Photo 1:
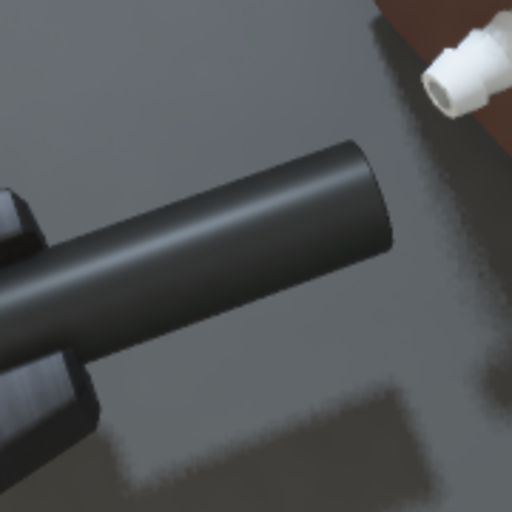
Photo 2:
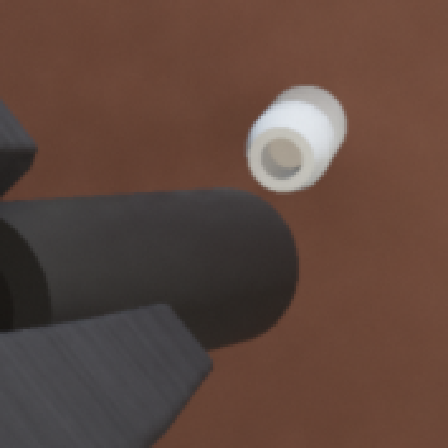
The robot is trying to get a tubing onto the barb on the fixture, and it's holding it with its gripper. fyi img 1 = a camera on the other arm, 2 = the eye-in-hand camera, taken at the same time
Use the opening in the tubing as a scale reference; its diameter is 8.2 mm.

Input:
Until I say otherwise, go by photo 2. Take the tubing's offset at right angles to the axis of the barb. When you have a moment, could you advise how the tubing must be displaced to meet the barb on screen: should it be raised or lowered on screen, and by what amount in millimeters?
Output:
Raised, 7.0 mm

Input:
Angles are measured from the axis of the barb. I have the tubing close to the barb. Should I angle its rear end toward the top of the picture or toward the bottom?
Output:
Bottom

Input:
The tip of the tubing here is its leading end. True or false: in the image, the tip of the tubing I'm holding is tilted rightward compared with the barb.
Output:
True

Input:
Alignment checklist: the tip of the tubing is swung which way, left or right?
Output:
right

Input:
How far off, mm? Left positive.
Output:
3.0 mm

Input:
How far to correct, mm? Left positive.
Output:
-3.0 mm

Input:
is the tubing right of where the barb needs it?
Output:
no
